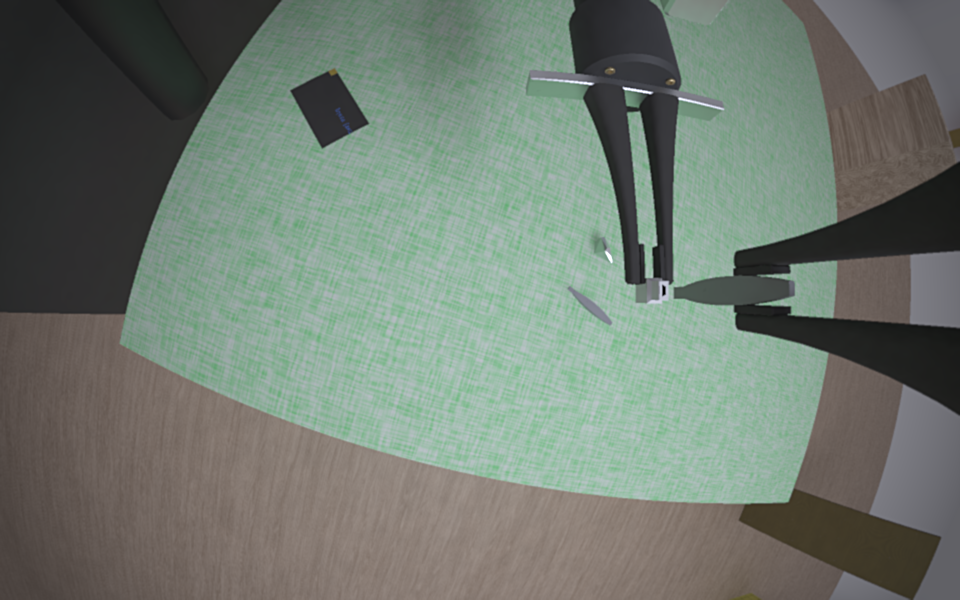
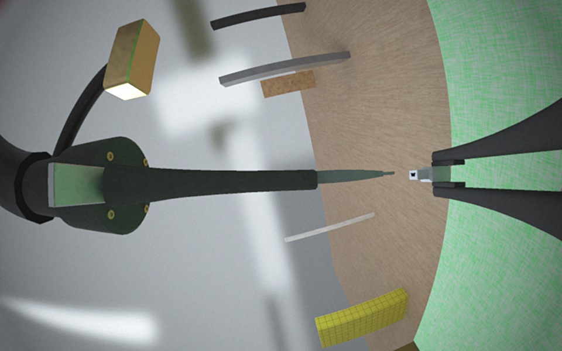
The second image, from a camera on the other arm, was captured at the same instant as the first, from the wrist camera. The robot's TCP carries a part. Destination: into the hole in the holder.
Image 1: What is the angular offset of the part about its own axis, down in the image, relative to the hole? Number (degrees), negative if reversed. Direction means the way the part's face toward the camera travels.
1.6
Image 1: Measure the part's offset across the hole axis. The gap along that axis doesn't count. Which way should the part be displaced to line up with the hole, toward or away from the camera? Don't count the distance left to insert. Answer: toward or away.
away
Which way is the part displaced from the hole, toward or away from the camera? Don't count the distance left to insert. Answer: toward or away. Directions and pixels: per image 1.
toward
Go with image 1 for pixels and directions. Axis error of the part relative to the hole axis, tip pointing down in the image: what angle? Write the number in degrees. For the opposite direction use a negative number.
0.9
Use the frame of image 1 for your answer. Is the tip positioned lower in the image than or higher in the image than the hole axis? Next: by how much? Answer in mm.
lower, 1.1 mm
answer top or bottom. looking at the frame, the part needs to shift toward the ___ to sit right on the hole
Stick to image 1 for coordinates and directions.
top
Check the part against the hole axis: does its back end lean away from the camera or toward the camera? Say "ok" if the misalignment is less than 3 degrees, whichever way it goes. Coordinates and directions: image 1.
ok
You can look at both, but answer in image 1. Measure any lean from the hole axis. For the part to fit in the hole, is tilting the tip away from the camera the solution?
Yes
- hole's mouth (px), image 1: (663, 290)
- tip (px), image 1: (675, 293)
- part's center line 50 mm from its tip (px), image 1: (757, 289)
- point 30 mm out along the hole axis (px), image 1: (701, 289)
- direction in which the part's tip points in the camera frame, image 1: [-0.04, -0.01, 1.00]
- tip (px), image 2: (392, 173)
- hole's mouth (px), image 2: (413, 174)
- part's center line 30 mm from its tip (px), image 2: (337, 176)
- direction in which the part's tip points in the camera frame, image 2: [1.00, -0.06, -0.02]
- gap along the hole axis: 11.9 mm
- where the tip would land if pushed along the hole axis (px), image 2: (411, 172)
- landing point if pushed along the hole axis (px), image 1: (661, 293)
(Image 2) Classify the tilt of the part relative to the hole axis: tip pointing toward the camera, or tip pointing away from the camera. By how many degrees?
away, 1.0 degrees
